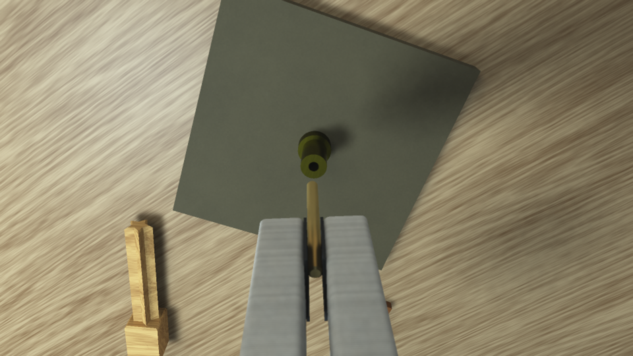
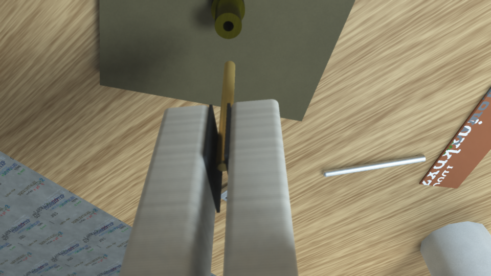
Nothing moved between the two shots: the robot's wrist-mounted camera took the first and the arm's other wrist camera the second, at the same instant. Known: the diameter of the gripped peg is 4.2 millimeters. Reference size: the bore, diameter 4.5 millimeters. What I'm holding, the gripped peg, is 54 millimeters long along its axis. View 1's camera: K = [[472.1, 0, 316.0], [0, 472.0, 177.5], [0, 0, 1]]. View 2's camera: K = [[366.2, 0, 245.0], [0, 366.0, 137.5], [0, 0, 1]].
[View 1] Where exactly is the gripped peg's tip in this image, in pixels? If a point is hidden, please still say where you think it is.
(312, 185)
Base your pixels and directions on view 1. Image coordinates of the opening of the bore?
(313, 166)
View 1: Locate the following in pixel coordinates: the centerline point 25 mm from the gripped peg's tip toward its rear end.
(313, 219)
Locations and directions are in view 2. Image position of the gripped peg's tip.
(229, 65)
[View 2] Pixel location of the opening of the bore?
(228, 26)
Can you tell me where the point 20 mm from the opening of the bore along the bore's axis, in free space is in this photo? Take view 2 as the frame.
(228, 48)
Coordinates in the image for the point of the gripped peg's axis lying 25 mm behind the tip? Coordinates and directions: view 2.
(227, 104)
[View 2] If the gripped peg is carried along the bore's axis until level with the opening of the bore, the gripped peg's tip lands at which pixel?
(229, 35)
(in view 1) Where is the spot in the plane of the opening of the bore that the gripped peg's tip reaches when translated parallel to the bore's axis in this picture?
(313, 157)
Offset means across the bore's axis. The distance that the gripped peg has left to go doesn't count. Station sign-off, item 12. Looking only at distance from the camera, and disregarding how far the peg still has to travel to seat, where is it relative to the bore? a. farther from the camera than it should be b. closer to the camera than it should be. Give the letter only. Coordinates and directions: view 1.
b
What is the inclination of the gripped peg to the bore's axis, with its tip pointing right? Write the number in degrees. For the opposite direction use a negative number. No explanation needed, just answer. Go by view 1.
-2.4
